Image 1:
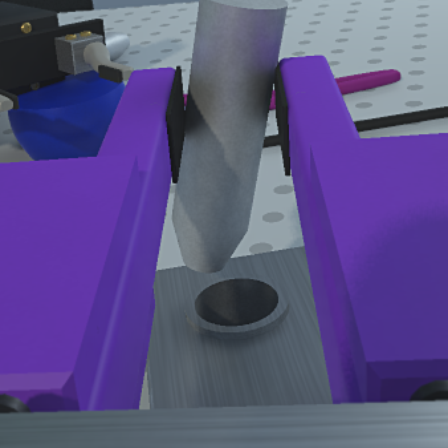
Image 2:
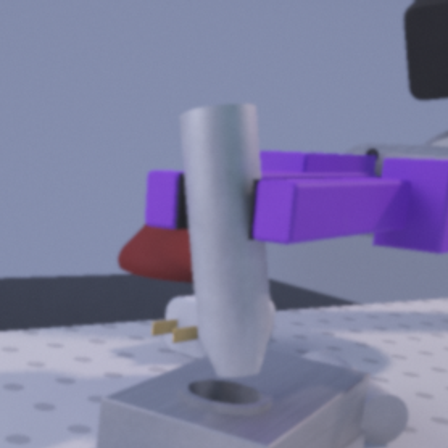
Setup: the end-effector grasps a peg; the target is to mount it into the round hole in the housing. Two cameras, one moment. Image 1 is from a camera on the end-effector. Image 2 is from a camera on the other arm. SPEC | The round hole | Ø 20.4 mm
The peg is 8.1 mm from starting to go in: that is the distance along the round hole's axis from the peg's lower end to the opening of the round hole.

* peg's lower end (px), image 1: (203, 261)
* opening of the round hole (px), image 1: (236, 301)
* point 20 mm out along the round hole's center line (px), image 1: (227, 228)
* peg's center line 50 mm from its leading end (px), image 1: (233, 66)
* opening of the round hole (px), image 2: (225, 391)
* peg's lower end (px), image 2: (238, 373)
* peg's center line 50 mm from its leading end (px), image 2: (222, 174)
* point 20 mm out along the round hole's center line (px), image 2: (235, 319)
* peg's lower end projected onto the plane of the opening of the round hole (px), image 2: (233, 403)
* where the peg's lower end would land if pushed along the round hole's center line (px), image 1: (207, 289)
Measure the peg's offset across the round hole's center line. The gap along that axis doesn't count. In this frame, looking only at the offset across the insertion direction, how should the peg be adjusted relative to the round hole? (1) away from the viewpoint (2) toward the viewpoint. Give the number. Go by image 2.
1
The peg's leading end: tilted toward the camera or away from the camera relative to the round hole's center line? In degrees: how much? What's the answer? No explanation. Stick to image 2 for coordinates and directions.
toward, 8°
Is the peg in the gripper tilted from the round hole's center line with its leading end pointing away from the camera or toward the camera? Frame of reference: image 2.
toward
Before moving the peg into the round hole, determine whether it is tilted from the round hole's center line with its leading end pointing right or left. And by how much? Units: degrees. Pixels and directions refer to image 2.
right, 12°
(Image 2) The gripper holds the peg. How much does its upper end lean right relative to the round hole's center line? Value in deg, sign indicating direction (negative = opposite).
-12
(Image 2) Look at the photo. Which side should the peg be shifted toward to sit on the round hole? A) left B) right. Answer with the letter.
A
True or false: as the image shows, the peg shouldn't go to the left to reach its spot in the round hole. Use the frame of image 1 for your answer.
True
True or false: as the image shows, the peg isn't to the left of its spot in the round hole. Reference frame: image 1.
False
